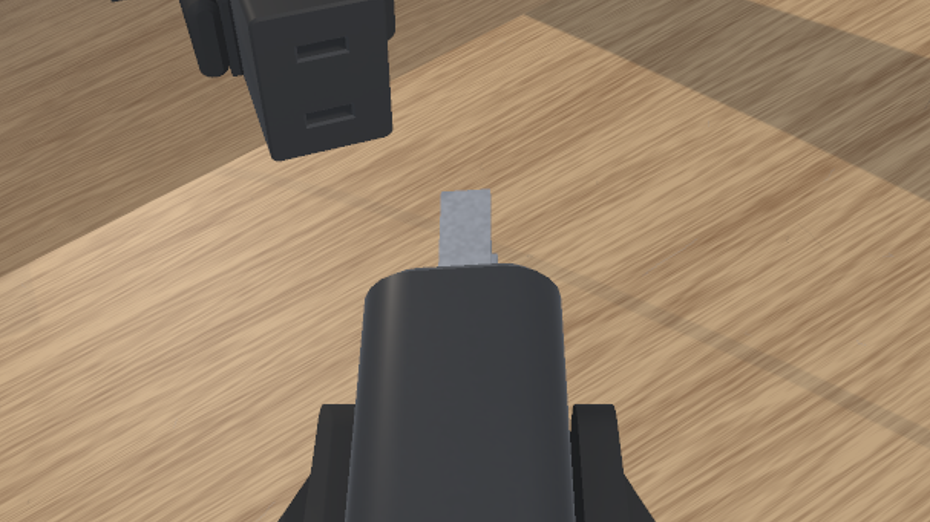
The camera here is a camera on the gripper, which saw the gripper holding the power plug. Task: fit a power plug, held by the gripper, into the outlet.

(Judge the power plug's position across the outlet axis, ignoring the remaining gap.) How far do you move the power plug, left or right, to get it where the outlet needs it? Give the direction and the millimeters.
10 mm left

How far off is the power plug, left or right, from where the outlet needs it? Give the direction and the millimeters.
10 mm right

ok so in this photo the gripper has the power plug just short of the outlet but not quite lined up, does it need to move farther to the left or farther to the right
farther to the left

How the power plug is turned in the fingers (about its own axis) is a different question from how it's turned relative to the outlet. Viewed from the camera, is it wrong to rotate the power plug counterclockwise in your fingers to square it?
Yes

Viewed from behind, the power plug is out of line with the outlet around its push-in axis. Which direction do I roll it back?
Clockwise

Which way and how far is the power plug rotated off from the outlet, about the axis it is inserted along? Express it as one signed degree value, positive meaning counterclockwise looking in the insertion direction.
+6°

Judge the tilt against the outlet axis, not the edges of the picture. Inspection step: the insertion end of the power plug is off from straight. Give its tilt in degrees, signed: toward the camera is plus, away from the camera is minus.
-5°

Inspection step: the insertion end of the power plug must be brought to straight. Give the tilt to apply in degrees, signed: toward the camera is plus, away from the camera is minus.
5°

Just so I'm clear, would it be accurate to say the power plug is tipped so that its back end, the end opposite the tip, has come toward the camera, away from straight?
Yes

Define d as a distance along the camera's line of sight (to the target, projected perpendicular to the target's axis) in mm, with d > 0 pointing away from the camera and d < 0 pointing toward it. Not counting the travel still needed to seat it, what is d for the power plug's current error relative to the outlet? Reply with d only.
5

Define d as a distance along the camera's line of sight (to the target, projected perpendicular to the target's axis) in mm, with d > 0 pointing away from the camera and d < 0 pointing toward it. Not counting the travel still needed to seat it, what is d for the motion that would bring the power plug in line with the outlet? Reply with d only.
-5

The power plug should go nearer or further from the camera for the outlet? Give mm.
Nearer, 5 mm.

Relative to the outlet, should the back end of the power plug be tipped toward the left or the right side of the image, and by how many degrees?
Toward the right side, 19 degrees

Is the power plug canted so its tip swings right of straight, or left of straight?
Right

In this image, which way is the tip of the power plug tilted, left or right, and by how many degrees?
Right, 19 degrees
